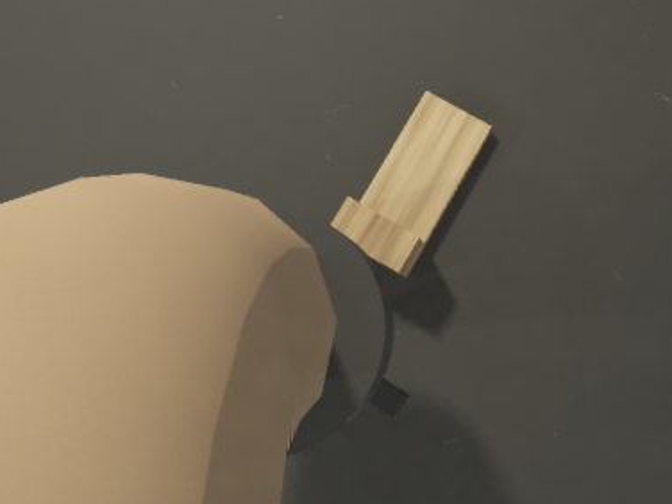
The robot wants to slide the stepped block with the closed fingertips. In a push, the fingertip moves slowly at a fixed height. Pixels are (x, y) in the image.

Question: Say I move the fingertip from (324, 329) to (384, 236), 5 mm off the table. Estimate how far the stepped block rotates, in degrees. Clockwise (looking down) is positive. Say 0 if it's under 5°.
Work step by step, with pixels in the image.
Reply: In the image, it goes mostly up.
The center of mass is at (401, 204).
The push's line passes through the center of mass.
Pushing up, through the center of mass, slides it with almost no turn.
Answer: 0
